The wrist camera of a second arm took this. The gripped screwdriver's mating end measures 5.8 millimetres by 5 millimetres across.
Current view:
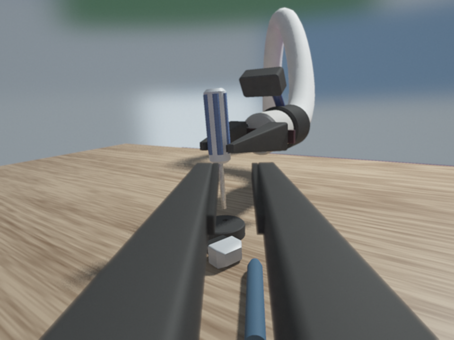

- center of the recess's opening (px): [225, 220]
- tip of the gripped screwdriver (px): [224, 208]
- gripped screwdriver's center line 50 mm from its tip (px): [220, 164]
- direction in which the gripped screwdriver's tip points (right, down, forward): [0.08, 0.97, 0.21]
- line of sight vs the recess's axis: 67°
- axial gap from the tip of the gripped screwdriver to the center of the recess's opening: 13.3 mm
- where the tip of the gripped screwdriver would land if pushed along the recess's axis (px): [224, 219]
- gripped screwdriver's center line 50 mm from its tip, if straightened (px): [221, 164]

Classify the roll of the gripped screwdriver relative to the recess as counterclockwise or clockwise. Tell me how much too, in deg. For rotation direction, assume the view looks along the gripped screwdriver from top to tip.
Can't tell exactly from this view: probably between 47° clockwise and 42° counterclockwise. A closer look or another angle would help.

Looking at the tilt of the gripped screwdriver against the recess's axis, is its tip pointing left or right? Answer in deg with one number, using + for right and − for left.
+1

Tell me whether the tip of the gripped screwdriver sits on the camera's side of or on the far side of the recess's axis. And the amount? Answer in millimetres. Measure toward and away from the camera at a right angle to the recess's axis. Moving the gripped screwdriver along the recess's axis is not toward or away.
Can't tell exactly from this view: probably between 4.0 mm to the camera's side and 8.0 mm to the far side. A closer look or another angle would help.

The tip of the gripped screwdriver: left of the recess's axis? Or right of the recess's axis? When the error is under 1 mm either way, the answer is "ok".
ok
